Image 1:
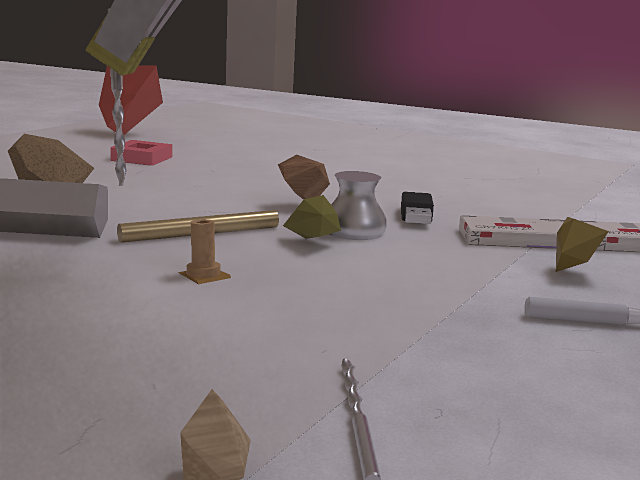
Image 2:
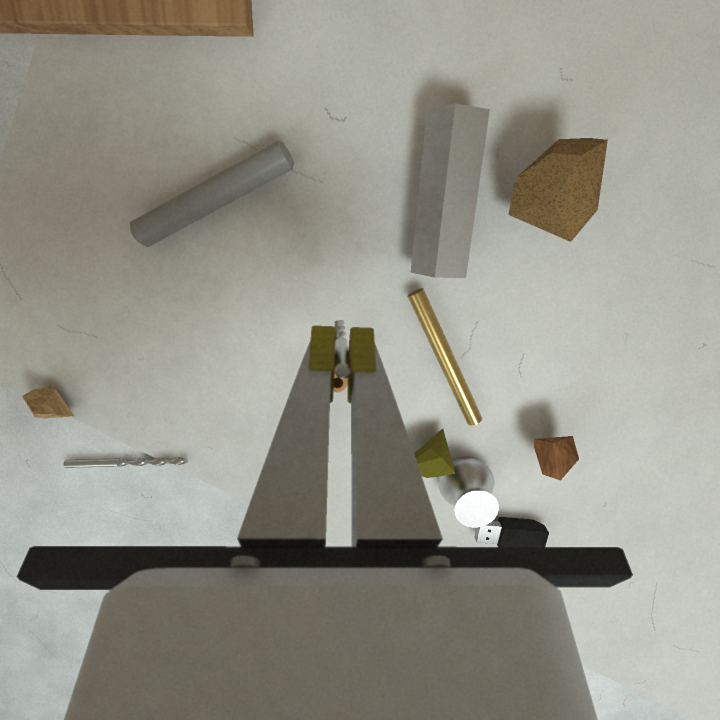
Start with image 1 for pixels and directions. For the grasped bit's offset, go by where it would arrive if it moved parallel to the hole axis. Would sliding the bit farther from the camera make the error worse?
Yes
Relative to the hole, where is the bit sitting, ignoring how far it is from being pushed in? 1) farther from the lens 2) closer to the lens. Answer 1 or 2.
1
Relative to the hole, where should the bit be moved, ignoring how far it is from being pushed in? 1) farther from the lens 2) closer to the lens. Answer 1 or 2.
2
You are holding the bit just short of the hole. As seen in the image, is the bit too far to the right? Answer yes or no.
No
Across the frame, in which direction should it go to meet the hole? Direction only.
right
